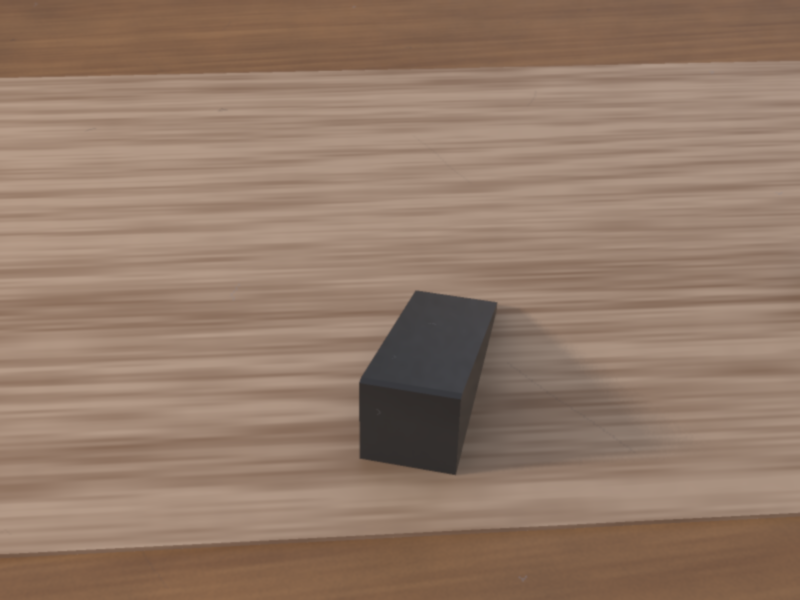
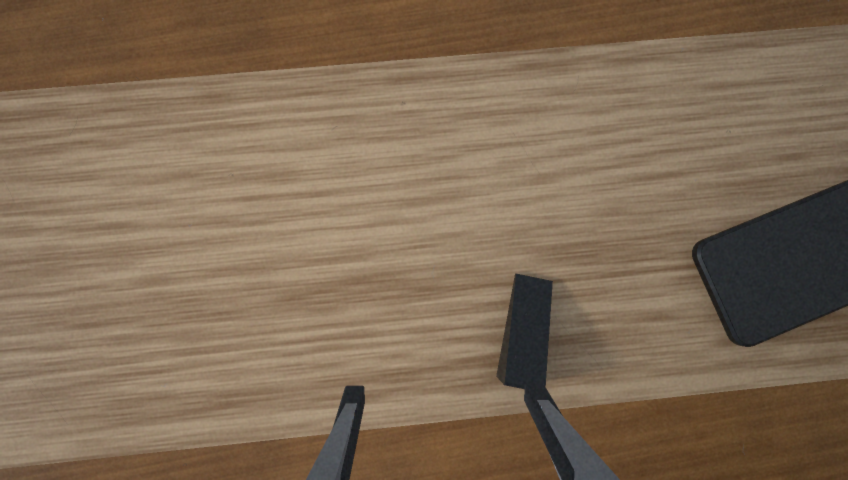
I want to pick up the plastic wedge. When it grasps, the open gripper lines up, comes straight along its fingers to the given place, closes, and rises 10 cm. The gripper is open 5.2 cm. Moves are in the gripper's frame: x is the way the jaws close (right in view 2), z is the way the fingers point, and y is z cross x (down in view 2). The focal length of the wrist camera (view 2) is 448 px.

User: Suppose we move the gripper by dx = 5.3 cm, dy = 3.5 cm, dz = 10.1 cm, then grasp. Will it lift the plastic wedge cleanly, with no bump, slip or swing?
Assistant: No.
